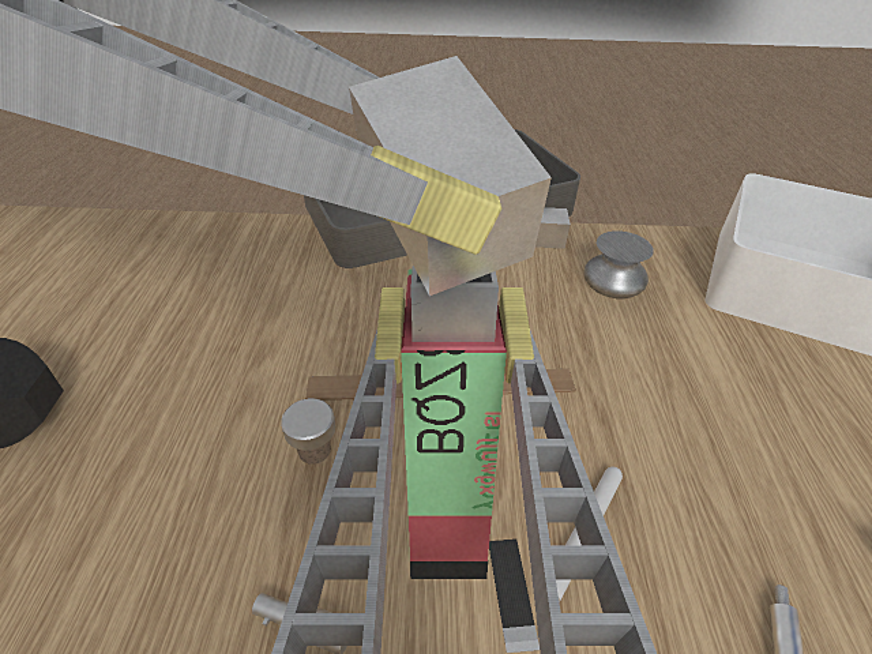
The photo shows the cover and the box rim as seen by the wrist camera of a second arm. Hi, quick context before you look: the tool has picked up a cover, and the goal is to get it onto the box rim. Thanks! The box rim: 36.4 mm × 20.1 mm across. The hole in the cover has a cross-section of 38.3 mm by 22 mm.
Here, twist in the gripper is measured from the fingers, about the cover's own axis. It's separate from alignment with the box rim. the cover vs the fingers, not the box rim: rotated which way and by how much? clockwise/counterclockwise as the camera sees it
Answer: counterclockwise, 24°

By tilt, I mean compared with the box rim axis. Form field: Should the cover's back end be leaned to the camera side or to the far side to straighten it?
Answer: The back end should be leaned 26° to the far side.

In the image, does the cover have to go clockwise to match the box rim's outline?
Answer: Yes.

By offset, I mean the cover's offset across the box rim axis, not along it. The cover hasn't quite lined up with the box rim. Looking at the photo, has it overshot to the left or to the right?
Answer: It has overshot to the left.

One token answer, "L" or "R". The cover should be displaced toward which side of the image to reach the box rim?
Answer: R

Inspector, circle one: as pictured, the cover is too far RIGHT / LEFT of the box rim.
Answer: Left
